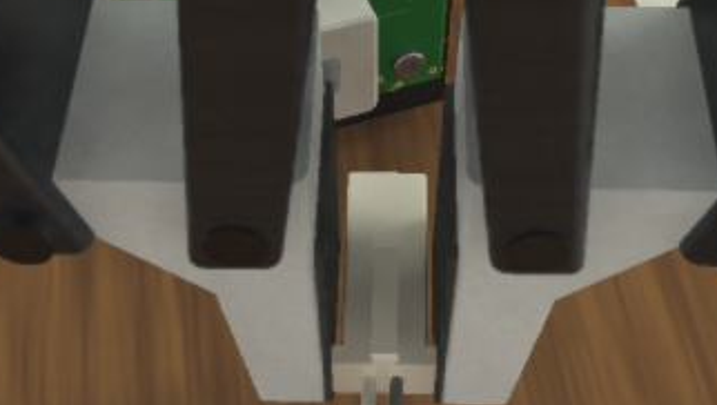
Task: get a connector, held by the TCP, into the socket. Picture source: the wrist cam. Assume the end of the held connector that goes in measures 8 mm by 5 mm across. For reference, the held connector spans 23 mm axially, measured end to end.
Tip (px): [387, 186]
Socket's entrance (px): [304, 84]
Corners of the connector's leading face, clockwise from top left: [348, 170], [426, 171], [424, 202], [349, 201]
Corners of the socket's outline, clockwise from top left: [265, 75], [340, 56], [341, 93], [269, 112]
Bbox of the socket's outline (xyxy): [265, 56, 341, 112]
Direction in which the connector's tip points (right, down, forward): [0.02, -0.86, 0.51]
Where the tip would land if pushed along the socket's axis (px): [333, 72]
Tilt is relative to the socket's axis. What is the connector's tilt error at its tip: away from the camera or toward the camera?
The tip is off by 6° away from the camera.
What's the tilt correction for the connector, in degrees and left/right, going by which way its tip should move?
20° left
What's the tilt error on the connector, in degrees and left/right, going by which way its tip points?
20° right
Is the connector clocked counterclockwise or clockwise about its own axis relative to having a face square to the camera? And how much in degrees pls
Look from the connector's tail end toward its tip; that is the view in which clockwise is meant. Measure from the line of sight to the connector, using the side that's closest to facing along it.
0°
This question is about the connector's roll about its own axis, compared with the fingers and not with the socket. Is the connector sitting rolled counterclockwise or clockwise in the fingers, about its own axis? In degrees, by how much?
0°
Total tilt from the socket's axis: 21°
